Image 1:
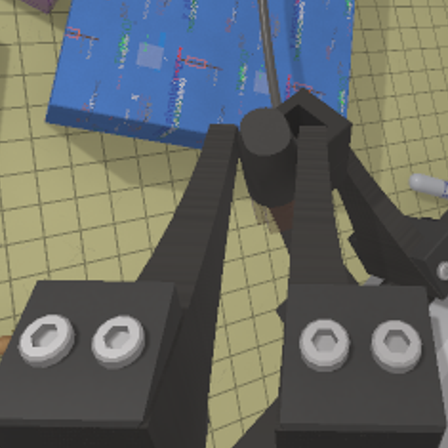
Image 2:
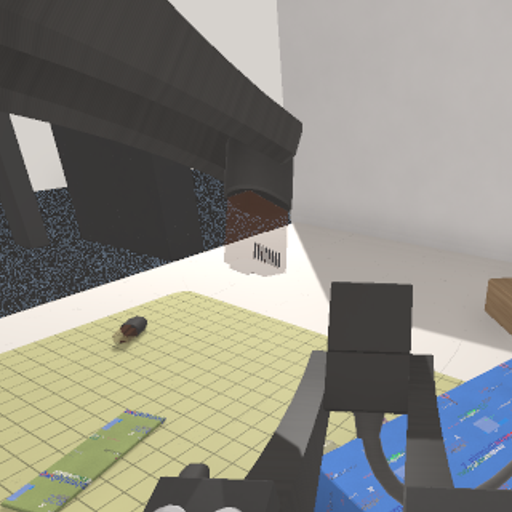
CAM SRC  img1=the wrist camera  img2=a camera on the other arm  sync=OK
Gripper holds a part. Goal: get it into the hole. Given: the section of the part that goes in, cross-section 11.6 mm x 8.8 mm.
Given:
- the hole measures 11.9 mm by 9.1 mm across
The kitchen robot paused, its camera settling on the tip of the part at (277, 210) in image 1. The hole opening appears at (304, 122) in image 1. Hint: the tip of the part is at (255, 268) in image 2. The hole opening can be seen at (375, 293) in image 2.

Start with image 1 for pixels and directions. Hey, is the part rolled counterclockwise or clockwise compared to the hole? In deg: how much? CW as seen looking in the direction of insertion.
28° clockwise
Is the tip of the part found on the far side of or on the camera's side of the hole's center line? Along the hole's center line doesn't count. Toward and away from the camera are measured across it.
Camera's side
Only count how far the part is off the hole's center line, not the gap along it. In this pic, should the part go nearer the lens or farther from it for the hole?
Farther
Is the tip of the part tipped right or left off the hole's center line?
Right
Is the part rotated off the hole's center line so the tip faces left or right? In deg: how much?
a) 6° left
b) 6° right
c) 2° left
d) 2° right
d
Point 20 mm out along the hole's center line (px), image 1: (305, 72)
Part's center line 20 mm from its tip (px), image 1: (270, 166)
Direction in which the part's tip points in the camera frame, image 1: [0.01, 0.63, 0.78]
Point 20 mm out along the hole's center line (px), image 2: (378, 217)
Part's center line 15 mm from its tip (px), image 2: (258, 203)
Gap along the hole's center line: 1 mm
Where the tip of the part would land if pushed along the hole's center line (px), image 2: (255, 271)
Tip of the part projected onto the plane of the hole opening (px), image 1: (277, 212)
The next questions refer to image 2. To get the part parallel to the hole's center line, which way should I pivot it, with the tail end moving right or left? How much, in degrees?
2° right
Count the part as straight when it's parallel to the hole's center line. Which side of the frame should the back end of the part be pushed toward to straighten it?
Right
